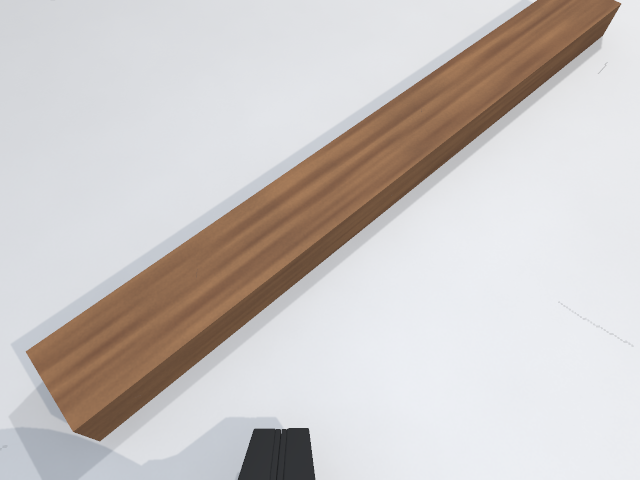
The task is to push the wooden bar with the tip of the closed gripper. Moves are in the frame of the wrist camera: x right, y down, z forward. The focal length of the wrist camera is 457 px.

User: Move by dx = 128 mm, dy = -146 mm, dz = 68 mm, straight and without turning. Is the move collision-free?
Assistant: Yes.

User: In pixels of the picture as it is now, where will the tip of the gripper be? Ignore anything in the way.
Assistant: (604, 20)

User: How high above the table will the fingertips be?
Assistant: 25 mm

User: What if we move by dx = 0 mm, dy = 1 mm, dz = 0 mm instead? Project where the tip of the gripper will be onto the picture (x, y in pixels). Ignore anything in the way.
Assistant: (282, 450)

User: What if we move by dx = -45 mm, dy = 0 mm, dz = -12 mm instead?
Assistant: (91, 467)

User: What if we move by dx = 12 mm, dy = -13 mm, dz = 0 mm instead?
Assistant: (326, 396)
